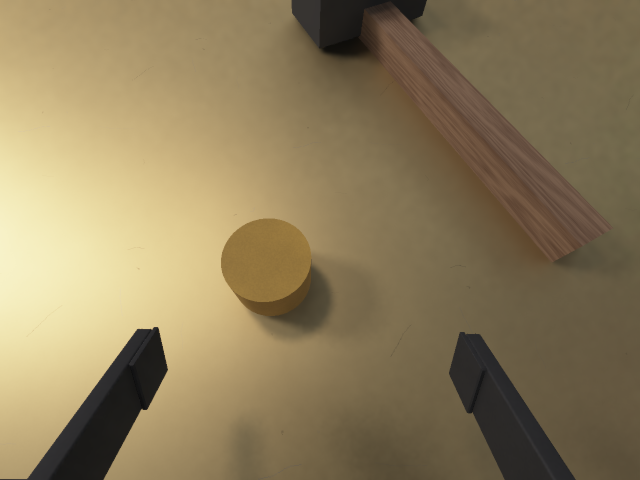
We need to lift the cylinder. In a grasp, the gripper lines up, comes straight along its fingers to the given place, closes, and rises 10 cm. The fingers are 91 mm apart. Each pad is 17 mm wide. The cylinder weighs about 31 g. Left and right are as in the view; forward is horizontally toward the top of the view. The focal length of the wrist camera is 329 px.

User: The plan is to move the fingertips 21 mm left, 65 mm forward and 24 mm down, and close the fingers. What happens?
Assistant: It slips out as the fingers close.

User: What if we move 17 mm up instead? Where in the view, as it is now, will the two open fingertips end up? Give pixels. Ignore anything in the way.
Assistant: (138, 341) and (478, 346)

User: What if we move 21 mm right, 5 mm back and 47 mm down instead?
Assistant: (253, 374) and (460, 377)
